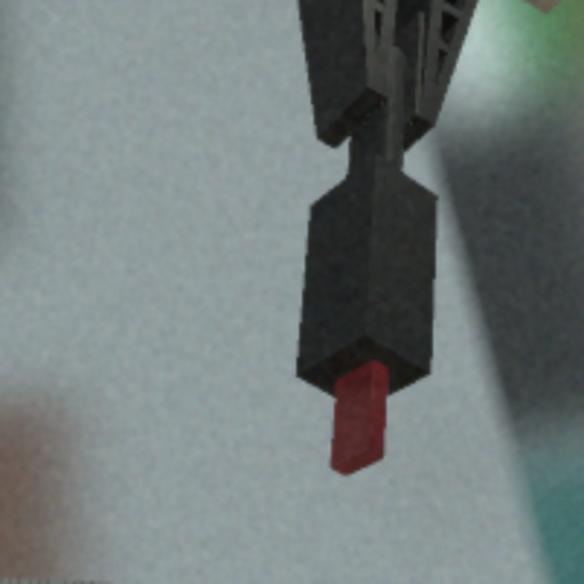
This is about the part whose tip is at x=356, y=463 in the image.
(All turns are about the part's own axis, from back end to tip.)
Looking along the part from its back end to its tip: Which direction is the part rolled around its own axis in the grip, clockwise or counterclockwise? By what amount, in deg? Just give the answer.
5° counterclockwise
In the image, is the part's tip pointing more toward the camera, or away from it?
toward
